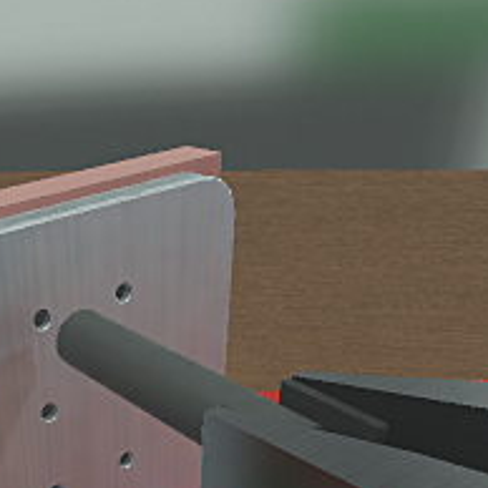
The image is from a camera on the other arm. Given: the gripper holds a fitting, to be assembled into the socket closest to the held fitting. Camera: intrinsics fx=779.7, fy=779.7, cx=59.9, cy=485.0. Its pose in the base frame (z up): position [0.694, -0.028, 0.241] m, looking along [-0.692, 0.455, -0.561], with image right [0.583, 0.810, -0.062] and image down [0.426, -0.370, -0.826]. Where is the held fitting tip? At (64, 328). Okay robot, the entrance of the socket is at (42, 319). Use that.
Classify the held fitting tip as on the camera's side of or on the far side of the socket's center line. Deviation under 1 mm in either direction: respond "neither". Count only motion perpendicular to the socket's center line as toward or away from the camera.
neither
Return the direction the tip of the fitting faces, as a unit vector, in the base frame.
[-1.00, 0.05, 0.00]
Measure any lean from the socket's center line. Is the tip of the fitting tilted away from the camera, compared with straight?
Yes
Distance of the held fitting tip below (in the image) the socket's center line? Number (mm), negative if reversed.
0
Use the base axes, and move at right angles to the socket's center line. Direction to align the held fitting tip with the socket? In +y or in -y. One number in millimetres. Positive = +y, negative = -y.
0
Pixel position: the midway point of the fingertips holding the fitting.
(247, 433)
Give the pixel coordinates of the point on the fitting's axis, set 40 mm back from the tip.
(186, 396)
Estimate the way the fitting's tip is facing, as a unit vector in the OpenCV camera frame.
[-0.54, -0.45, 0.71]
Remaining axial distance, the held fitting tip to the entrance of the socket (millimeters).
8 mm
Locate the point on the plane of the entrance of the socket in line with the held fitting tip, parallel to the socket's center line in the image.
(42, 318)
